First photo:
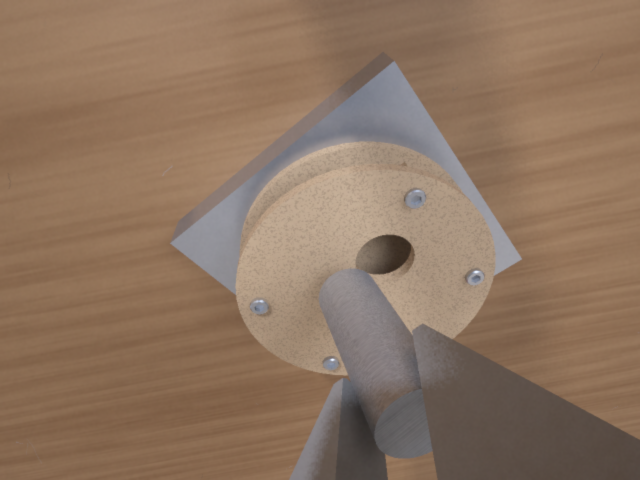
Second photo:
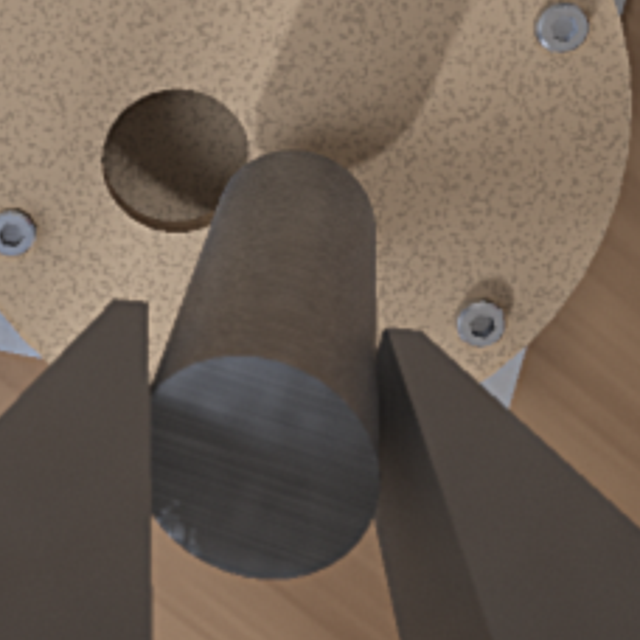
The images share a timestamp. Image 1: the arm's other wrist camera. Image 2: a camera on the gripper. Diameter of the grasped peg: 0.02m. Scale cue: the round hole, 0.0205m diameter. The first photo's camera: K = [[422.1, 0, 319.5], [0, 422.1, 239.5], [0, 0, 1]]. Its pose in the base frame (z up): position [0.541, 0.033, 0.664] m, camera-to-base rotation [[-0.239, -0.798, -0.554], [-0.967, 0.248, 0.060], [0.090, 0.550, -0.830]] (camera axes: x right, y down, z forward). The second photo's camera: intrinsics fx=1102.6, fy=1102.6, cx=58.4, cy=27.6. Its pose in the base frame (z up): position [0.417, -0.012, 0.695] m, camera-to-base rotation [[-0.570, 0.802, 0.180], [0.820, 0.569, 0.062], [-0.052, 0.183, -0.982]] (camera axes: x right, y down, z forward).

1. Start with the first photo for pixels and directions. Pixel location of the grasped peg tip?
(347, 295)
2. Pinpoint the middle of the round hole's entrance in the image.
(385, 259)
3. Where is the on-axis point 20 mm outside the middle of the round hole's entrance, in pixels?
(399, 298)
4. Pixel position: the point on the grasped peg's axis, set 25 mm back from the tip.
(372, 340)
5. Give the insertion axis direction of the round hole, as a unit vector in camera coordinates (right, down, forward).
[-0.09, -0.55, 0.83]
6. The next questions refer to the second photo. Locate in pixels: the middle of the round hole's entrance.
(176, 161)
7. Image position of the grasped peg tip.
(295, 224)
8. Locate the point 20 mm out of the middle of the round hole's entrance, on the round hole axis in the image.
(185, 212)
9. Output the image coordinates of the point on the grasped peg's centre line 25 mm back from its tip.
(280, 308)
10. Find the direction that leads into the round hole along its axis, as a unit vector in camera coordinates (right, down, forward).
[0.05, -0.18, 0.98]
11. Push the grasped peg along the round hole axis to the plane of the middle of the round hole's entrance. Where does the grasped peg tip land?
(285, 201)
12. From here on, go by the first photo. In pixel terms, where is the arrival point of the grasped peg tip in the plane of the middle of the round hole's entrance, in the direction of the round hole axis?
(344, 279)
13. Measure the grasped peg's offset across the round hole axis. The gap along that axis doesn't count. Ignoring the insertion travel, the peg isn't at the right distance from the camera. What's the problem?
It's too far from the camera.
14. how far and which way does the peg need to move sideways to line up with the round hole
15 mm right
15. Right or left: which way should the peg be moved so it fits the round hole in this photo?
right
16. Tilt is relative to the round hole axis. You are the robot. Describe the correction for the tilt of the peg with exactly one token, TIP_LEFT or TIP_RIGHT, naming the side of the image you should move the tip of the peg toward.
TIP_RIGHT
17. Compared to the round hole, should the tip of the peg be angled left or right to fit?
Right.
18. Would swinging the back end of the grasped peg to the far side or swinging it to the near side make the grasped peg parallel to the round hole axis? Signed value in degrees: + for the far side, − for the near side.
8
